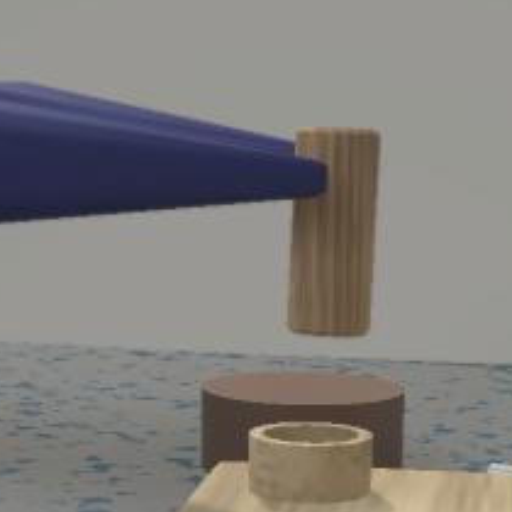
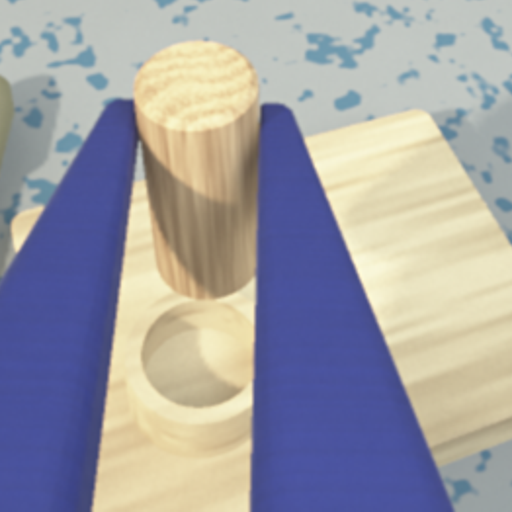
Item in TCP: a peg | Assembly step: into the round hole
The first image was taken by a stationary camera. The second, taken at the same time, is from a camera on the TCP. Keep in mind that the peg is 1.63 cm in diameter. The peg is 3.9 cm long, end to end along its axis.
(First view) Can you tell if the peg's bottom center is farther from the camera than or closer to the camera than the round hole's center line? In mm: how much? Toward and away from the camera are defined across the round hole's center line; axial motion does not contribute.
3 mm closer

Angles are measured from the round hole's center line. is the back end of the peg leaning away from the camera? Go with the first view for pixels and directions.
yes
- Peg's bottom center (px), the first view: (328, 333)
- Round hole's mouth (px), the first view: (310, 433)
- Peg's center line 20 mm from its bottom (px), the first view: (333, 230)
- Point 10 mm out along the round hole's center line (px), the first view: (312, 384)
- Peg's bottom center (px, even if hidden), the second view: (209, 257)
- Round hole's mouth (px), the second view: (201, 351)
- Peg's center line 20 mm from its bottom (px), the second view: (203, 174)
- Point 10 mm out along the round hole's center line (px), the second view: (201, 317)
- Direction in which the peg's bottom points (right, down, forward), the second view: [-0.02, 0.76, 0.65]
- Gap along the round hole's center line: 21 mm
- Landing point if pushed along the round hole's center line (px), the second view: (209, 330)
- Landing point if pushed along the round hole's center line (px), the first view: (325, 436)
